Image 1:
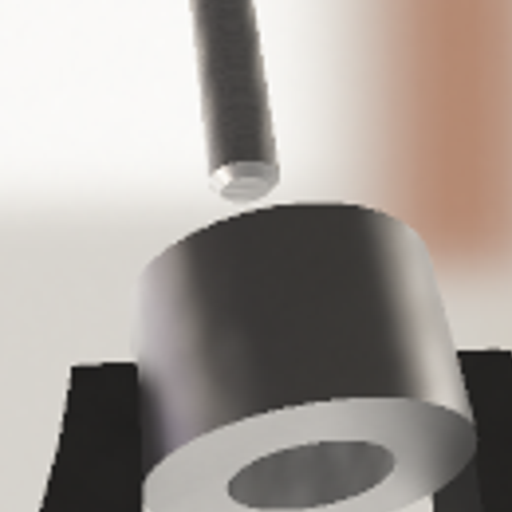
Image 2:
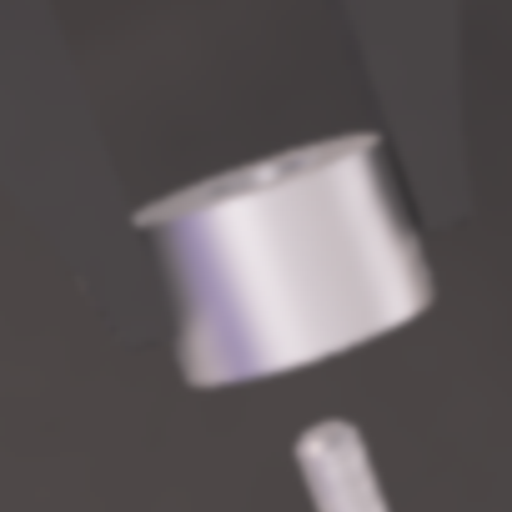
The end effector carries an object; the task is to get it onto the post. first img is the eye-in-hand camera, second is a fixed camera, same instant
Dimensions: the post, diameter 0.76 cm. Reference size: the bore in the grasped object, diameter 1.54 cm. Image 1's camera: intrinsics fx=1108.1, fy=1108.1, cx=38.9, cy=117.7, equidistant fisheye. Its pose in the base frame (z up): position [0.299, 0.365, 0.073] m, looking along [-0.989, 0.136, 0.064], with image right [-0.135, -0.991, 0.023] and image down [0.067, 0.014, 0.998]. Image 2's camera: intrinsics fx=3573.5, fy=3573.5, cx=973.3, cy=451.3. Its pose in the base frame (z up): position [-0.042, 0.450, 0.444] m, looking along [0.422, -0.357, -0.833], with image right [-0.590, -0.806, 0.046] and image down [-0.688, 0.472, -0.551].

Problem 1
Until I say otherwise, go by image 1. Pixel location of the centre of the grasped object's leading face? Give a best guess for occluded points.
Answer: (280, 295)

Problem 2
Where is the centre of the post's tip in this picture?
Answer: (245, 190)

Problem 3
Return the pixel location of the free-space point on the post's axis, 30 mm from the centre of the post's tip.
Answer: (274, 472)

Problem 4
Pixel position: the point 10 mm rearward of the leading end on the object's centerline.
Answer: (296, 383)

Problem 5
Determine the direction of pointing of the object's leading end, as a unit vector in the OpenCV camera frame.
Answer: [-0.03, -0.74, 0.67]

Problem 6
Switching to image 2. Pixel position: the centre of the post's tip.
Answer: (323, 431)

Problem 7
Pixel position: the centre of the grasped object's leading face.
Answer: (312, 338)

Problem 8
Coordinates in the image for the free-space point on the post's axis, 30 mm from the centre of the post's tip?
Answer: (235, 201)

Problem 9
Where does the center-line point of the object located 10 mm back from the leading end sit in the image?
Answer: (283, 258)

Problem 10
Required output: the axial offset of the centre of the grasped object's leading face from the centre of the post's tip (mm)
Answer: 11.5

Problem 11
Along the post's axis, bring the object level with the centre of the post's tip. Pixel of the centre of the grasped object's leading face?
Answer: (345, 425)

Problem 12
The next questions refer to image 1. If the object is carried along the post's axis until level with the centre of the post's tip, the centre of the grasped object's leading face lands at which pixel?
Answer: (268, 194)

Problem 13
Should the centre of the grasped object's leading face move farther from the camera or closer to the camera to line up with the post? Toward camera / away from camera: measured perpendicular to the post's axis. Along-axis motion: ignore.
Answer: closer

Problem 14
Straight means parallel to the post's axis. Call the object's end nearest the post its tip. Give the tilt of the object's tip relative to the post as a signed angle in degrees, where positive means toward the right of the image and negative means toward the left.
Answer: -3°

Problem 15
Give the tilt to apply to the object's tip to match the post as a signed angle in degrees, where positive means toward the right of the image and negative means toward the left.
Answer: +3°

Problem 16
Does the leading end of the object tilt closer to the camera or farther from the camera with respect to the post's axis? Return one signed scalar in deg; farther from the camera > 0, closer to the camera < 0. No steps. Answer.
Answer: 8

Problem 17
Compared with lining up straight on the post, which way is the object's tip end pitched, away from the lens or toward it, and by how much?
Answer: Away from the lens, 8°

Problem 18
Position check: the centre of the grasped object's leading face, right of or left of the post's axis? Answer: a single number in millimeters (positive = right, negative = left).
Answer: 2.3
